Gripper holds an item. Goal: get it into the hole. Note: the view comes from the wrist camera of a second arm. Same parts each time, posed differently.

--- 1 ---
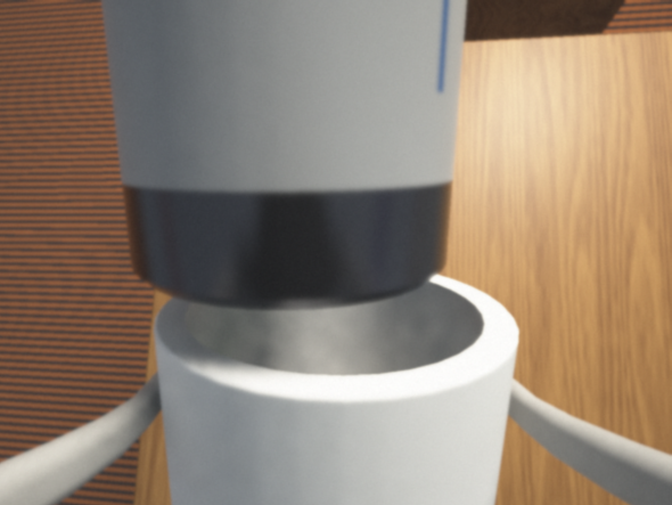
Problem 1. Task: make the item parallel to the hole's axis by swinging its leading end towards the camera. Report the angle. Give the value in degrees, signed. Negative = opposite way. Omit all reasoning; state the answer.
-1

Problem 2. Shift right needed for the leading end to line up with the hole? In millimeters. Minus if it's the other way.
8.0

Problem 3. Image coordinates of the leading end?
(290, 263)

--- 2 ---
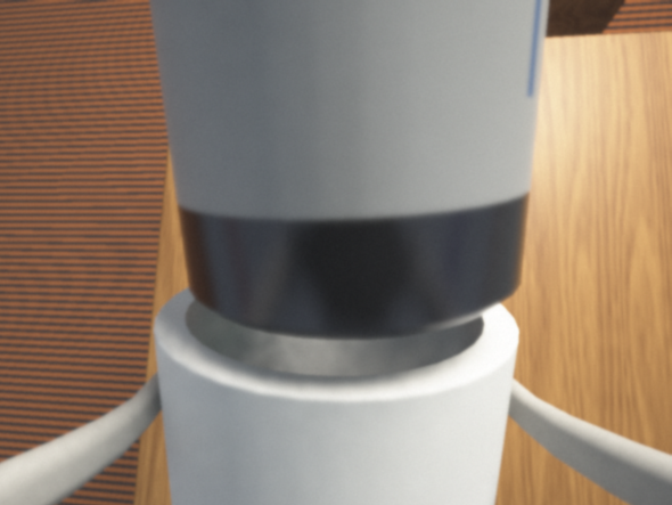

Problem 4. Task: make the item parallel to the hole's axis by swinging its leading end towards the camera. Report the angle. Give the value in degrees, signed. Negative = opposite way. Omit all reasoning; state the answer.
1

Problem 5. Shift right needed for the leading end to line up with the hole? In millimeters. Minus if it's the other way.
-3.0

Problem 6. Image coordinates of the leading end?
(349, 275)

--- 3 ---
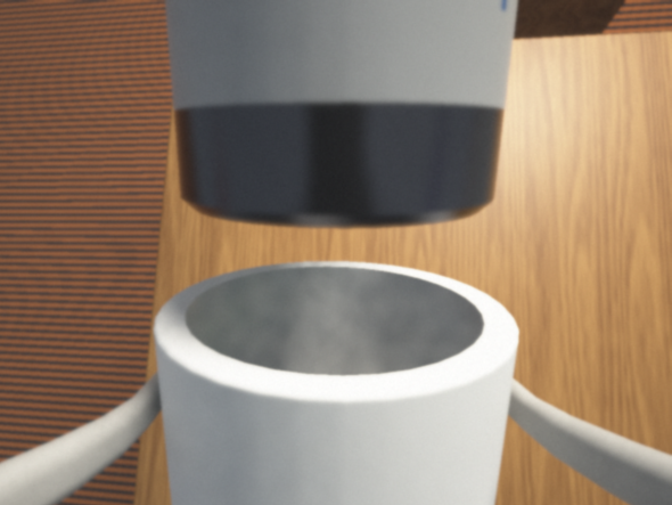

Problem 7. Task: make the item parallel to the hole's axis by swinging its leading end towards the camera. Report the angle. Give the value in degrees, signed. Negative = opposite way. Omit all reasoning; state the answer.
0

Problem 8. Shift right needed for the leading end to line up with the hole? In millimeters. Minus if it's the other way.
0.0

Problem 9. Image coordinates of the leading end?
(334, 202)

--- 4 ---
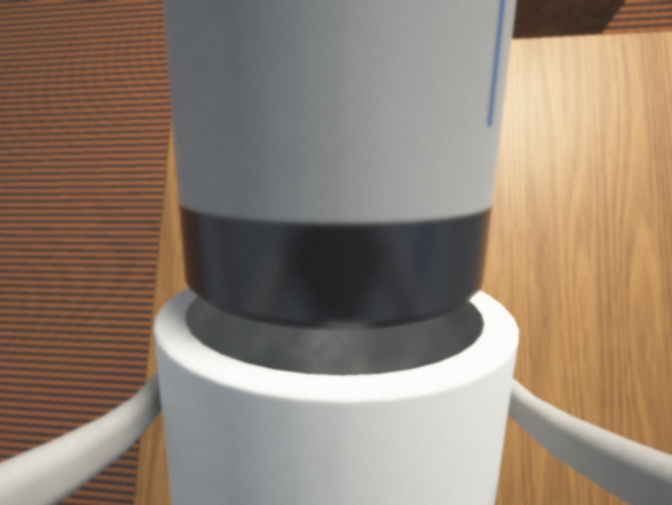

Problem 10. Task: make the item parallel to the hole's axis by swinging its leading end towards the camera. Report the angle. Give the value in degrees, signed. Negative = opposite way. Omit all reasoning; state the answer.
0

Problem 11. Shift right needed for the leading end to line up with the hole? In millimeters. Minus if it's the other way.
0.3

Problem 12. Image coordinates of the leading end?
(331, 277)

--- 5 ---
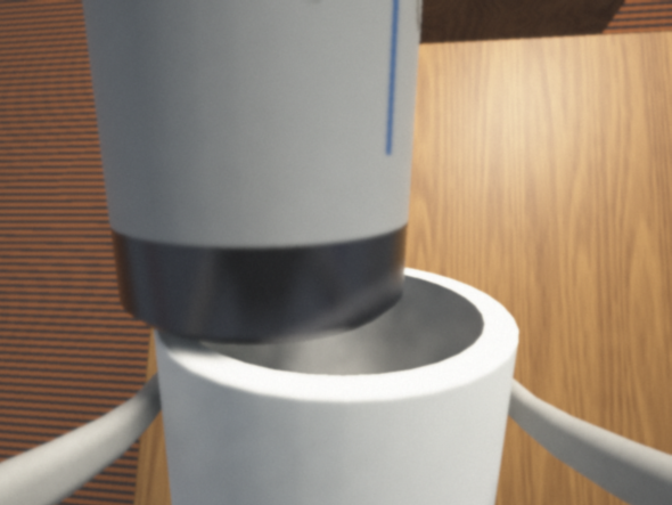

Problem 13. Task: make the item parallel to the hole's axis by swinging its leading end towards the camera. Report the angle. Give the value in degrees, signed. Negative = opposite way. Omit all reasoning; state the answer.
0

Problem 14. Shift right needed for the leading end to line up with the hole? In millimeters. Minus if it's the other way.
13.5

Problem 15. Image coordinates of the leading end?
(265, 290)

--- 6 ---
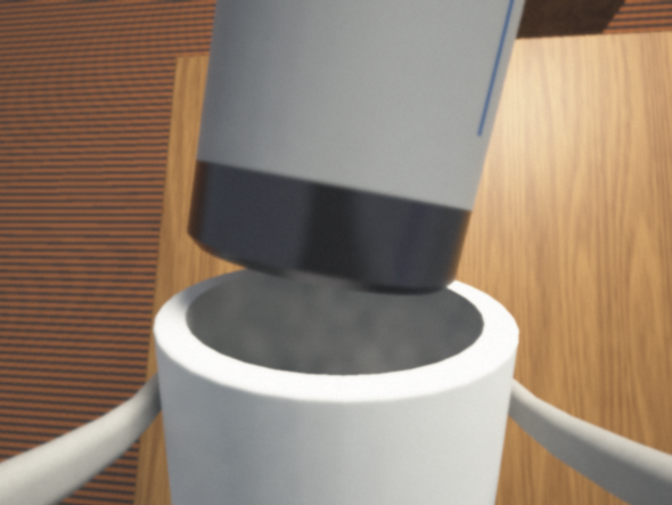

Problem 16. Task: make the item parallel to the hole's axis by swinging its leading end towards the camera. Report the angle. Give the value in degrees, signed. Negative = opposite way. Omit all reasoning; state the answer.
-6

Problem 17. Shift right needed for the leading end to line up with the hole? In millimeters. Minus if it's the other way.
2.8

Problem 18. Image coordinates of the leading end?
(319, 259)

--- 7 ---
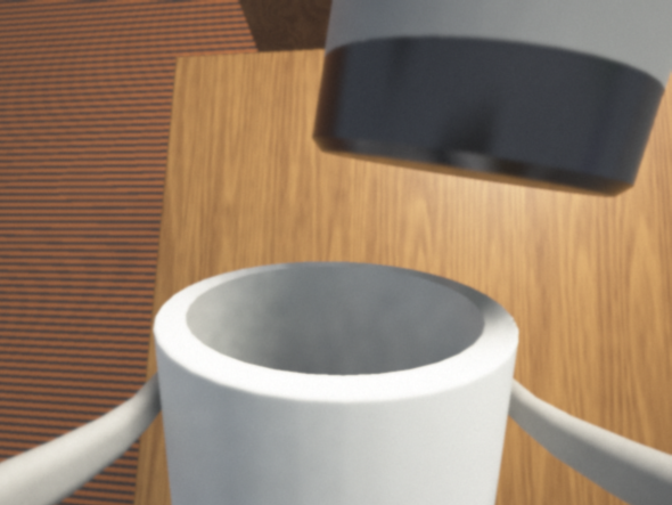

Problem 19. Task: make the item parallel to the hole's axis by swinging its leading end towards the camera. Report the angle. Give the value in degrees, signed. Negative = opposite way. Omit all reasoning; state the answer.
-5

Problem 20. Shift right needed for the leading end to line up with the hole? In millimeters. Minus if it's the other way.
-22.0

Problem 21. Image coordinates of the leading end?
(455, 173)

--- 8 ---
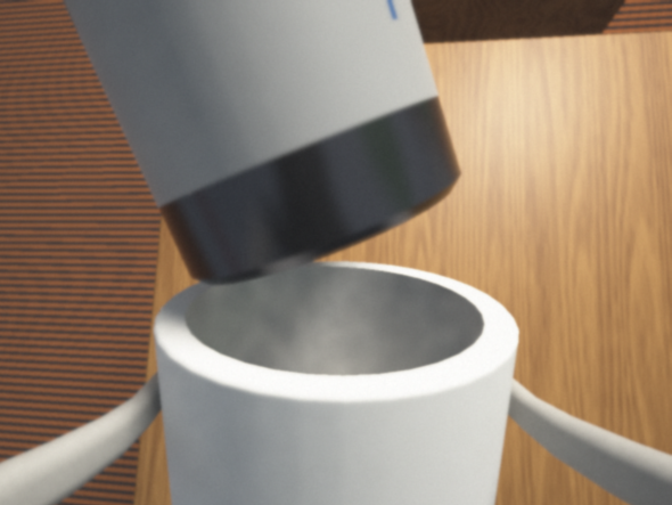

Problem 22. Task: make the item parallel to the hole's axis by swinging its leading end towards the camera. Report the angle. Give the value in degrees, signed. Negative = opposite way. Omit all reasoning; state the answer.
-2

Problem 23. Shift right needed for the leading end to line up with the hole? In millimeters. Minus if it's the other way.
1.8

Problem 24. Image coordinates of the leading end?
(324, 229)
